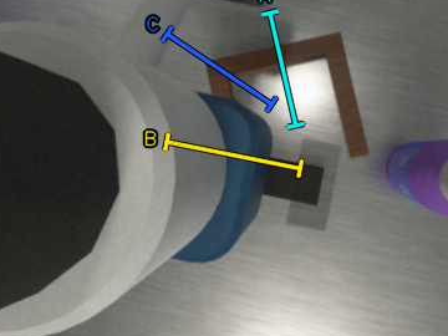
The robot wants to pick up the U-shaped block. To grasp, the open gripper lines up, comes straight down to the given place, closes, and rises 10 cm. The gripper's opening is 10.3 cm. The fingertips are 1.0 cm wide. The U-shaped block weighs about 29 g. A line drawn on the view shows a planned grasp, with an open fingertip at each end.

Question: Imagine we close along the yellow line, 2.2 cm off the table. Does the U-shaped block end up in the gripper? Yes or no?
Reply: No
